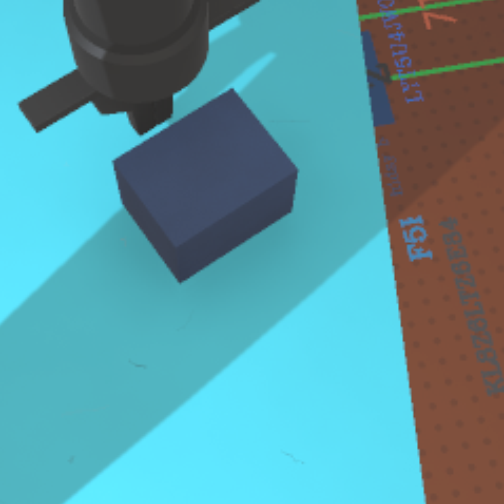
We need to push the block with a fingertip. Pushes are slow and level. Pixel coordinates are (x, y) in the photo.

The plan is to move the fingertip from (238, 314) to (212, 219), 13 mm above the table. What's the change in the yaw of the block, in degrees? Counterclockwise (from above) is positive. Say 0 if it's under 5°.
0
